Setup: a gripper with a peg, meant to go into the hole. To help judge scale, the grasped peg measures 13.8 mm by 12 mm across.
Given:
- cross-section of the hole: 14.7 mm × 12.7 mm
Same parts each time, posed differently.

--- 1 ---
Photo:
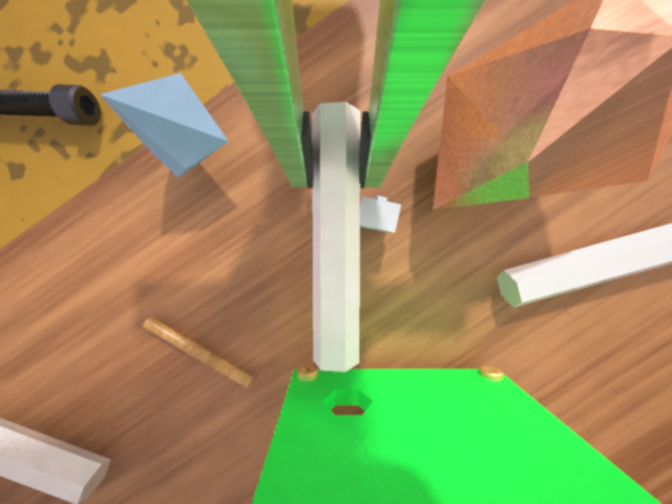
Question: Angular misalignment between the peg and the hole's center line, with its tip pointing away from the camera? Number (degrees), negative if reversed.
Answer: 0.0
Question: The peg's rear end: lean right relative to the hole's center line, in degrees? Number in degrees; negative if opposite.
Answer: 0.0
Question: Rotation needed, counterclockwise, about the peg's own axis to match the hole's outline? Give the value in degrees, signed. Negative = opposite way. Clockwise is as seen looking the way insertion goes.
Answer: 7.8
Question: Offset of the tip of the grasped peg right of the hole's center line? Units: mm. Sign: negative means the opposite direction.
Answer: -3.5
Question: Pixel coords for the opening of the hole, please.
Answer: [347, 401]
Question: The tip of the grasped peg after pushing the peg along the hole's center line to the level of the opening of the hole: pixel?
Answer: [335, 396]

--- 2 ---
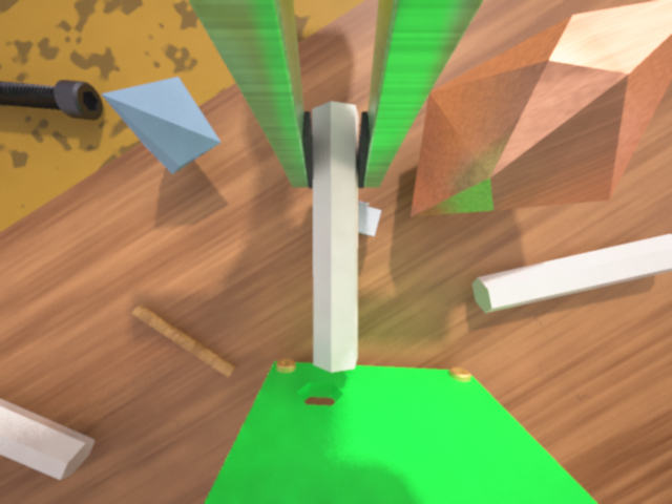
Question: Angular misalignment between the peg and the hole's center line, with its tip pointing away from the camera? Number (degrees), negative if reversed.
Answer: 0.1
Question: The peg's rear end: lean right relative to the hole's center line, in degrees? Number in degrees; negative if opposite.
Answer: -2.9
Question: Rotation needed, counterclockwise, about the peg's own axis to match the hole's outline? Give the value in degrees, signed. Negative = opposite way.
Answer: -18.9
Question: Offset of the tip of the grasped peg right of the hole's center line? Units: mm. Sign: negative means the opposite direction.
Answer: 4.3
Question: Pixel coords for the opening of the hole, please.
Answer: [320, 392]
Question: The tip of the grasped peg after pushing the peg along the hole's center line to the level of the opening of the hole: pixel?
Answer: [334, 398]

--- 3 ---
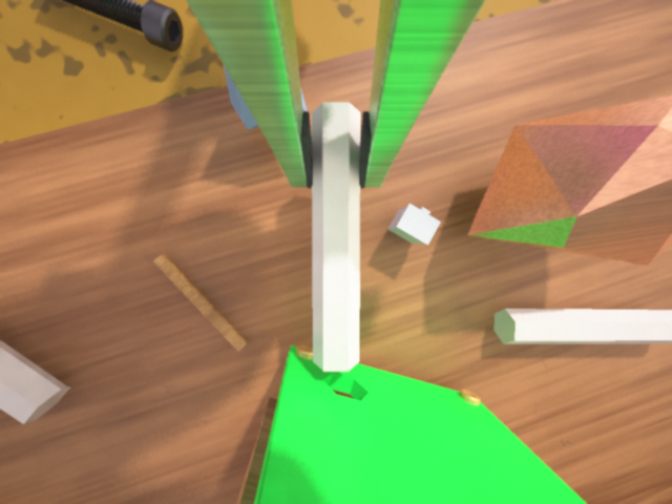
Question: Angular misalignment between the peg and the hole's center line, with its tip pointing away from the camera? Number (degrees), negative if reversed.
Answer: 5.3
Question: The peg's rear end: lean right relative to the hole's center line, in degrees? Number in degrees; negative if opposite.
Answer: -16.7
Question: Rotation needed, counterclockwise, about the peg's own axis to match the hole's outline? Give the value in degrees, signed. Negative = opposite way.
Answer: 4.5
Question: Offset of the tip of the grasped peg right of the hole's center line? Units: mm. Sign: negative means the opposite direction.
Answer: -5.0
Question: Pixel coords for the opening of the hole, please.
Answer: [345, 386]
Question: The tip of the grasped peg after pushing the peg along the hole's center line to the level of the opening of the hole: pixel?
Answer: [329, 382]

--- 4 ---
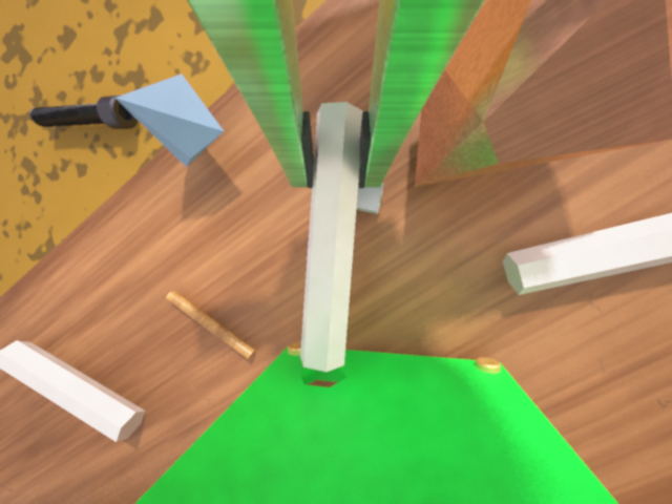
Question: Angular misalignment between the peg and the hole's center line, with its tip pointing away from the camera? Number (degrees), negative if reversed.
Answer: 0.5
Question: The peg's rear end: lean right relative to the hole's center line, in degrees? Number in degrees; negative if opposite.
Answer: 4.3
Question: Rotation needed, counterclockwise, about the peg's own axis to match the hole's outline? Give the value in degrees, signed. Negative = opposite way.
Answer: 4.6
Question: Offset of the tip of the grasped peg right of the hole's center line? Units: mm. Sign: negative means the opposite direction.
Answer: -0.2
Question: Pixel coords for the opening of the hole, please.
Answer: [322, 375]
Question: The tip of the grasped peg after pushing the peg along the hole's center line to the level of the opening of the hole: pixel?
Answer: [321, 374]

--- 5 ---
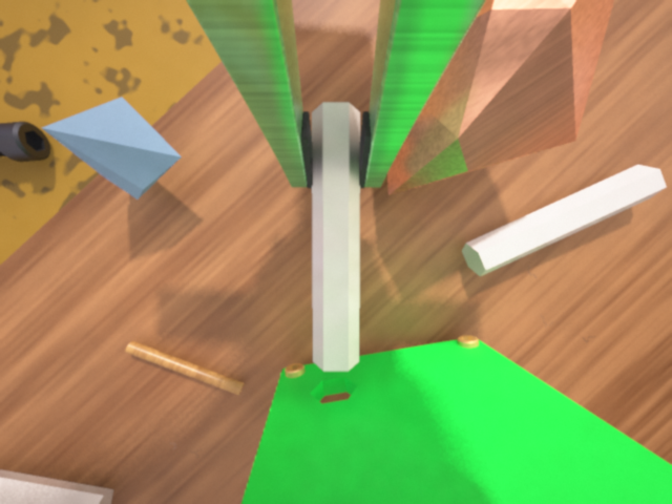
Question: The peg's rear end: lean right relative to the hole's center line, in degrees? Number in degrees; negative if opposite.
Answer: 8.4
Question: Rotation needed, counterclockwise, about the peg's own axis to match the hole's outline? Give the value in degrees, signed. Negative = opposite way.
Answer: 2.8
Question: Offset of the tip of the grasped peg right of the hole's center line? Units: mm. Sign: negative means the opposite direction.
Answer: 1.8
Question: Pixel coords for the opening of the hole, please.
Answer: [334, 389]
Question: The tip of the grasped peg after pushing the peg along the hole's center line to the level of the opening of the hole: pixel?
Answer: [340, 389]

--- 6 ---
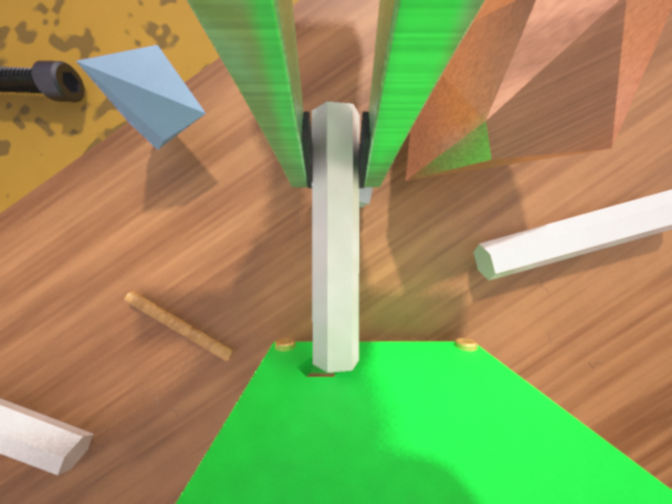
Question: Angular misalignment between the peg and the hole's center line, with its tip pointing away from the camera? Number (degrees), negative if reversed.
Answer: 0.0
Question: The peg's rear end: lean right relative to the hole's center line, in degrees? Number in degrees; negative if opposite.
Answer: 0.0
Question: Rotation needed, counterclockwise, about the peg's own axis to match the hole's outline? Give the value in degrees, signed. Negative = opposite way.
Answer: -10.6
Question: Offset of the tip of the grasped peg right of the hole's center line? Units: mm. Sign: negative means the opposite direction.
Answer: 4.4
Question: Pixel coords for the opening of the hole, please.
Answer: [321, 366]
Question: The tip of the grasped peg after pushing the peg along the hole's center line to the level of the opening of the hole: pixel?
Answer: [336, 366]
